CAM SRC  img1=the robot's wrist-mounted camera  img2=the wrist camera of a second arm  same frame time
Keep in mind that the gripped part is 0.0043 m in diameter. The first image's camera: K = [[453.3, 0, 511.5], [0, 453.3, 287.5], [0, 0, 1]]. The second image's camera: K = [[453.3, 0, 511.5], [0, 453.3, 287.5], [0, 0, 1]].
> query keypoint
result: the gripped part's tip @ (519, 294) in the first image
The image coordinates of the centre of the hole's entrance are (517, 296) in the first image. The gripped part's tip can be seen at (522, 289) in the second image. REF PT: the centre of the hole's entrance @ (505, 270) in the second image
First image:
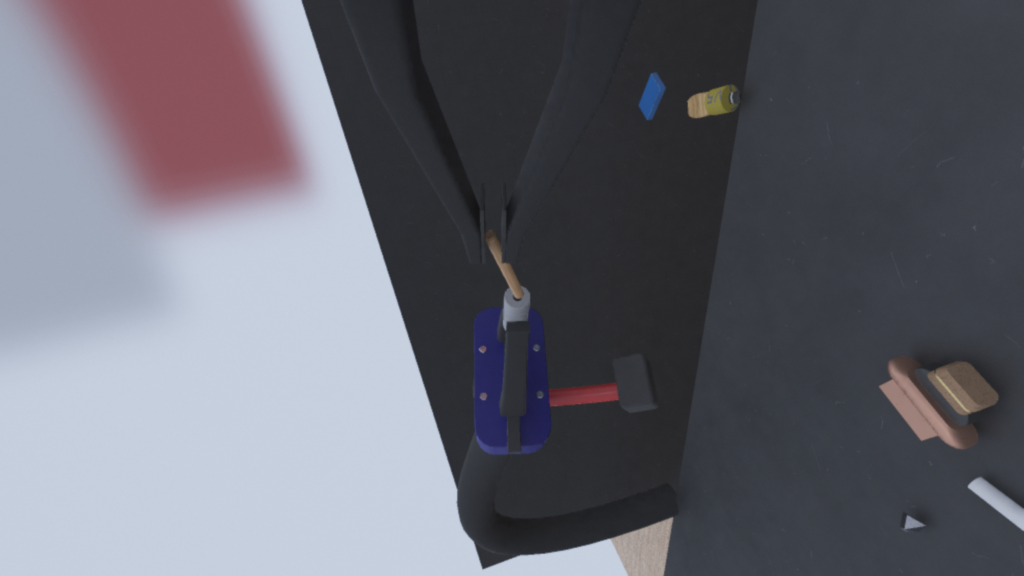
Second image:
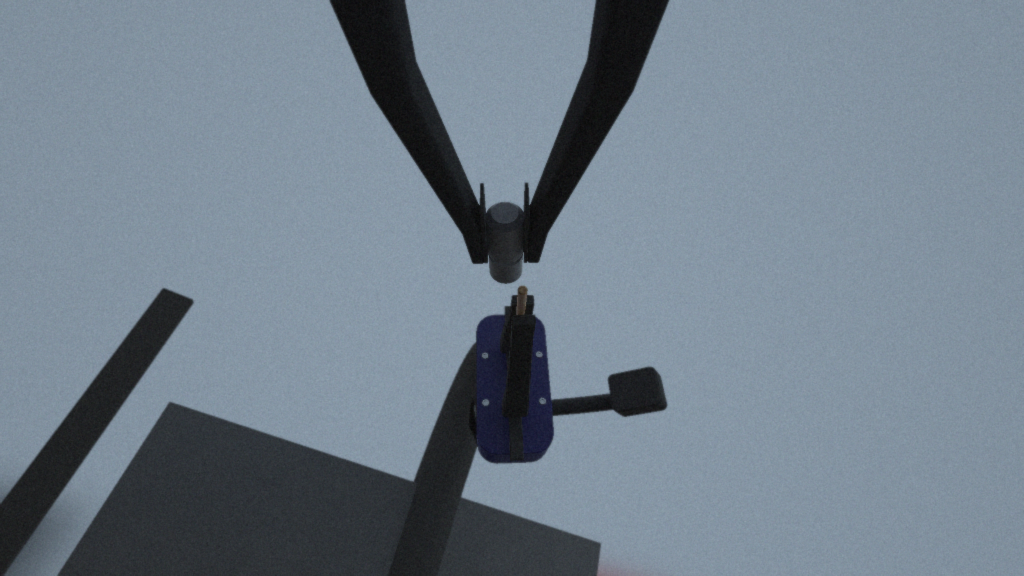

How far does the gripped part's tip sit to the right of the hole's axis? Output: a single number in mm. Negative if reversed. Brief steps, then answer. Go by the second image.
Tip at (522, 289), hole at (505, 270)
Gap along the axis ≈ 15.8 mm
Pushed straight in, it lands at (523, 269)
Its miss has a component of 17.7 px to the right
Scale that way ≈ 2.58 px/mm
Offset = 17.7 / 2.58 = 6.9 mm
Answer: +6.9
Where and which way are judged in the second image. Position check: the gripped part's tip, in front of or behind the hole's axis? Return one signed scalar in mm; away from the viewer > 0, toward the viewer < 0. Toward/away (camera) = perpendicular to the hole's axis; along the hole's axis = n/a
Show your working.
The second image: tip at (522, 289), hole at (505, 270)
The first image: tip at (519, 294), hole at (517, 296)
Let g be the gap along the axis, d the offset away from the second image's camera, and s the offset to the right in the second image
s ≈ 6.9 mm
In the second image it looks 8.3 mm out along the axis: 0.54 g - 0.84 d + 0.03 s = 8.3
In the first image it looks 0.7 mm across the axis (right is positive): -0.98 d + 0.17 s = 0.7
Solving: g = 15.7 mm, d = 0.5 mm
Answer: +0.5
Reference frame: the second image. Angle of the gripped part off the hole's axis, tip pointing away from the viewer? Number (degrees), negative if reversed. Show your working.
Tip at (522, 289)
30 mm back along its center line: (521, 306)
If it were straight, that would be at (521, 321)
The difference has a component of 14.5 px away from the viewer
At about 1.87 px/mm, that's 14.5 / 1.87 = 7.8 mm
Its rear end leans asin(7.8 / 30) = 15° that way, so its tip points toward the viewer
Answer: -15
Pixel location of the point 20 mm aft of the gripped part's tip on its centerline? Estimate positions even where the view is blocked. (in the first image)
(508, 273)
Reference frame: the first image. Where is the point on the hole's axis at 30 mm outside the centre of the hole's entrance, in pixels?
(520, 264)
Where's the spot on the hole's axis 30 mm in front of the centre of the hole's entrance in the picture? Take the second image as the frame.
(506, 306)
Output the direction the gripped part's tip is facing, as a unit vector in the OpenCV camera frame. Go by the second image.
[0.00, -0.26, -0.96]
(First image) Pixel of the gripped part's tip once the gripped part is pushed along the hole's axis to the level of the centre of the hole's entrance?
(517, 309)
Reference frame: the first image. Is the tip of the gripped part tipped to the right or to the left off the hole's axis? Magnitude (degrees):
15° right
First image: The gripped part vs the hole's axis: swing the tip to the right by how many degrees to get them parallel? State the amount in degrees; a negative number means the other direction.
-15
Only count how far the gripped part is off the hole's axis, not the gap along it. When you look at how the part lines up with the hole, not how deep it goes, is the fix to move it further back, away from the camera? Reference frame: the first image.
Yes
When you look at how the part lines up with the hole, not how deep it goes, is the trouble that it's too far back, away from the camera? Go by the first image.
No
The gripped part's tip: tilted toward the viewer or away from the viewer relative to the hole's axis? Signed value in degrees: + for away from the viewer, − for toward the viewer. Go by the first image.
+3
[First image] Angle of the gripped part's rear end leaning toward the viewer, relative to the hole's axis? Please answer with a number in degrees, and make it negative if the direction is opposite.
+3
